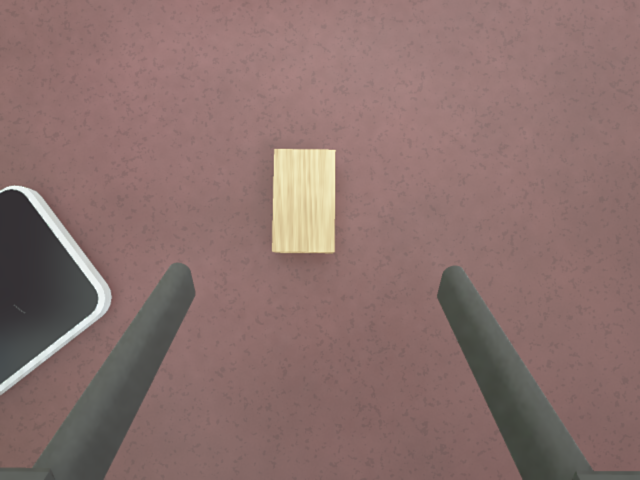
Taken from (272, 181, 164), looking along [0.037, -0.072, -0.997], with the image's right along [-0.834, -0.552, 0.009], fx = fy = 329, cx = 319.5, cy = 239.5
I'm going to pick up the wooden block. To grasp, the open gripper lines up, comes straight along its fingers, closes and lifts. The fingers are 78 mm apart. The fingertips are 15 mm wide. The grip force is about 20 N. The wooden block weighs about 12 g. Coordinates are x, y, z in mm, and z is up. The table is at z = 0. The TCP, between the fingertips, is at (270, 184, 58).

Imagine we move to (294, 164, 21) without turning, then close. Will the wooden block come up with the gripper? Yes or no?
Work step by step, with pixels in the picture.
Open fingertips: (208, 206) and (385, 208)
Their height above the table: 21 mm
Way in: clear.
Between the pads: nothing. They close 3 mm short of it.
Answer: No
